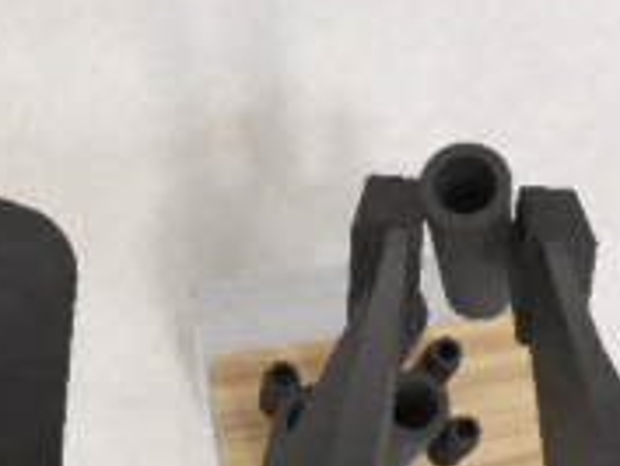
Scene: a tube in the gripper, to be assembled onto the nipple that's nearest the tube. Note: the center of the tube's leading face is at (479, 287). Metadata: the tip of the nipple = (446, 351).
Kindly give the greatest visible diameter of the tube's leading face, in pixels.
70 px

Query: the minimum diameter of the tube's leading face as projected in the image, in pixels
67 px

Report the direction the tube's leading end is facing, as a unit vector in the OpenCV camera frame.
[0.20, 0.38, 0.90]

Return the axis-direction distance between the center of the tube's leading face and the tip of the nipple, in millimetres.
25.0 mm

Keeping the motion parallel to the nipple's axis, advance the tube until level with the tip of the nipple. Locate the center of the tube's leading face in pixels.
(448, 334)

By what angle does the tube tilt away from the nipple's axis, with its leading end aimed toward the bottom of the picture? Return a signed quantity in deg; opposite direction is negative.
-5

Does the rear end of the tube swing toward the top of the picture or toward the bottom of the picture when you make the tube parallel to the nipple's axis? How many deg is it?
Up, 5°

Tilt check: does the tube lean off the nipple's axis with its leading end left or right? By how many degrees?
Right, 17°

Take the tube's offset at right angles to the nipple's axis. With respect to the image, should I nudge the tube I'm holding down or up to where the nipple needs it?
down

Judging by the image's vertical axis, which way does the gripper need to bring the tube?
Down
